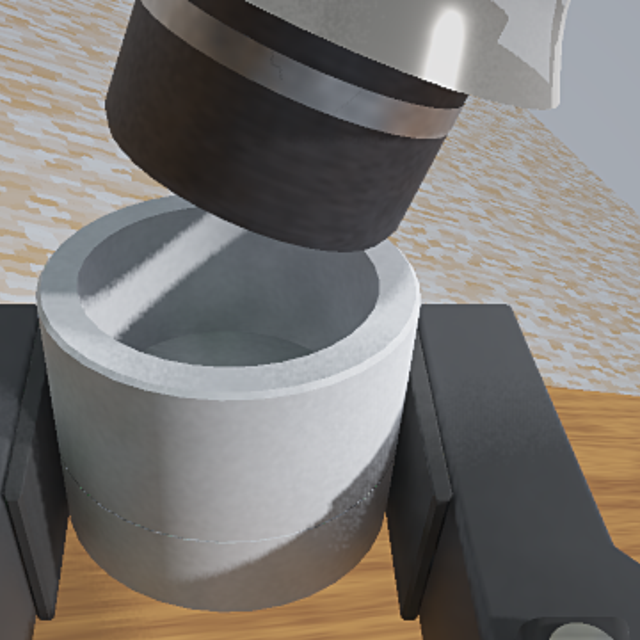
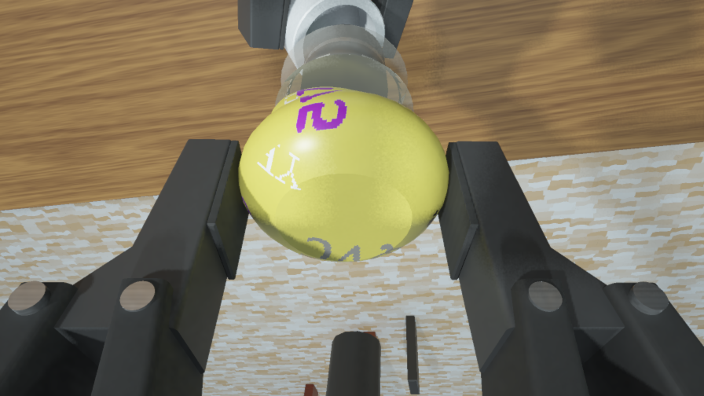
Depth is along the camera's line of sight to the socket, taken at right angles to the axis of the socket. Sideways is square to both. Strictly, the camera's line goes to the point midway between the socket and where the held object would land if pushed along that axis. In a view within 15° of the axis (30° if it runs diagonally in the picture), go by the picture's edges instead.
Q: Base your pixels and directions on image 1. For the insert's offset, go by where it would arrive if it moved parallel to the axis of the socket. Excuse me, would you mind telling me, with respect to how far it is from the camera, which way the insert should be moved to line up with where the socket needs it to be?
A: Nearer the camera

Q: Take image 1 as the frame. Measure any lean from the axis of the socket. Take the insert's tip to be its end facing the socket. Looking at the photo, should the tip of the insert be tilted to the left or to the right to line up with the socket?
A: To the right.

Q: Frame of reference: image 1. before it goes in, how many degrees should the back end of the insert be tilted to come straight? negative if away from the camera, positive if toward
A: +5°

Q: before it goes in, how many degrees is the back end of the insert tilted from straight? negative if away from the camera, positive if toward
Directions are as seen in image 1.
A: -5°

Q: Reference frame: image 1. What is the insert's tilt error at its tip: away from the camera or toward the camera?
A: The tip is off by 5° toward the camera.

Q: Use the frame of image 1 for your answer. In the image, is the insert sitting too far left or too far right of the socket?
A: Right

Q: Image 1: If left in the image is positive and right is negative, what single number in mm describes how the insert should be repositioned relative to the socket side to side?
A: +2 mm

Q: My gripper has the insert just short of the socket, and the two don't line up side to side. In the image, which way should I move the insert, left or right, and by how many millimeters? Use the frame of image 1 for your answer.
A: Left, 2 mm
